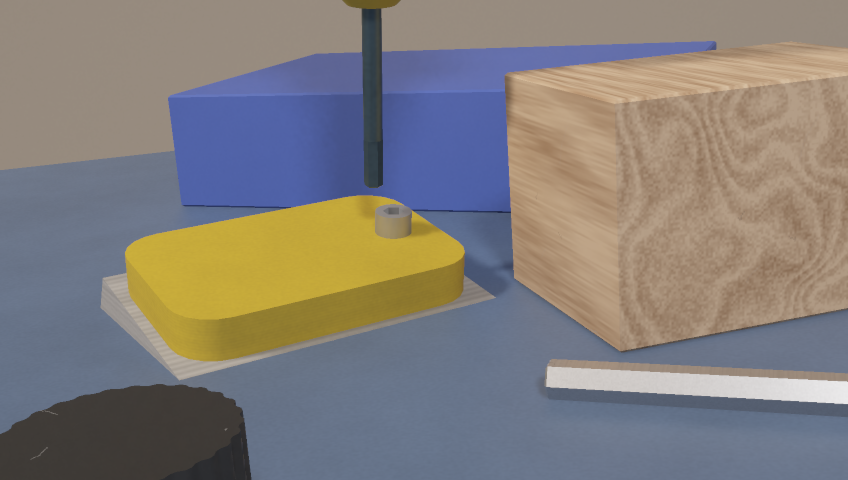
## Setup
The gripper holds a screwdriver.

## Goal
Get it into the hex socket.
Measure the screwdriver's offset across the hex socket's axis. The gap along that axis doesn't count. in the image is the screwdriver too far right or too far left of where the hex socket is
too far left
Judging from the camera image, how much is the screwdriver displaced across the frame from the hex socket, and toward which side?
4.2 mm toward the left
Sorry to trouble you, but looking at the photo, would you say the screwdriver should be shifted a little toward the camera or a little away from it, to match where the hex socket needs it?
away
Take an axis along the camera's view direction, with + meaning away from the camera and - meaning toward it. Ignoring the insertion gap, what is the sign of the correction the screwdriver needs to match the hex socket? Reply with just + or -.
+
